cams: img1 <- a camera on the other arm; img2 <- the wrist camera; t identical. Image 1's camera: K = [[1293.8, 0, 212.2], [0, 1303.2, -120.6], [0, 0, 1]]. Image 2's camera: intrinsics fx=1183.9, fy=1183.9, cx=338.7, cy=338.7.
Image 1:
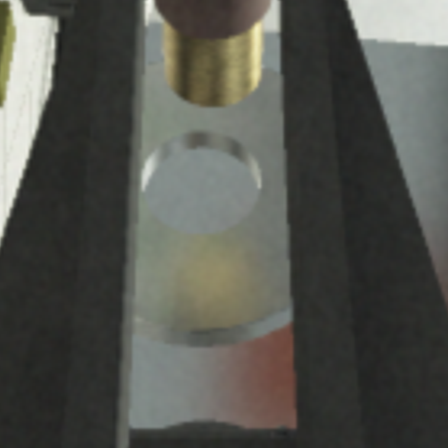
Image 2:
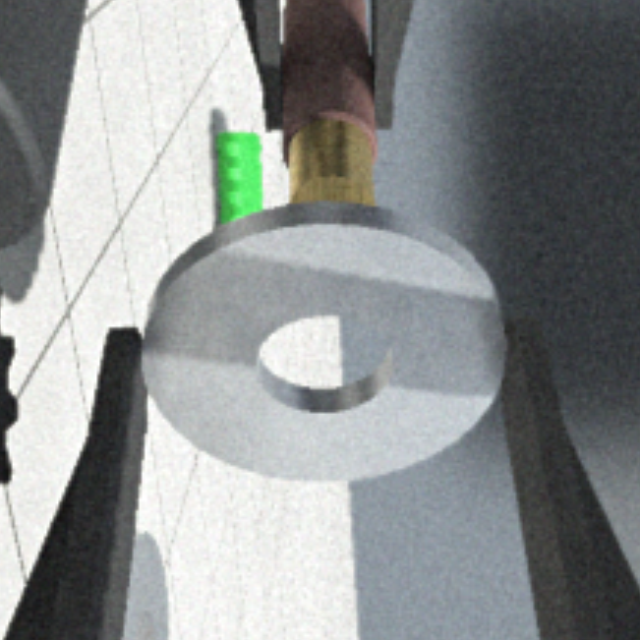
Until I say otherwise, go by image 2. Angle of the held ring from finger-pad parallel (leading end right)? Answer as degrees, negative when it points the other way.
0
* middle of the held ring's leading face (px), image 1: x=201, y=181
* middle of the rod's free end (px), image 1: x=212, y=67
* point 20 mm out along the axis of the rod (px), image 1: x=212, y=151
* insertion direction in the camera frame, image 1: [0.00, -0.71, -0.70]
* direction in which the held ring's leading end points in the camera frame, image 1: [0.00, -0.71, -0.70]
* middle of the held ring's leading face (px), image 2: x=323, y=341
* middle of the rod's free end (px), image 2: x=332, y=211
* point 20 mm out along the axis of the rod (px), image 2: x=335, y=301
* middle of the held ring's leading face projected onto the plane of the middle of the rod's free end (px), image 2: x=320, y=212
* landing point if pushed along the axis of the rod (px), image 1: x=199, y=66
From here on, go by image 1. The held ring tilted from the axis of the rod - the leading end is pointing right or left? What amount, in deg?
0°
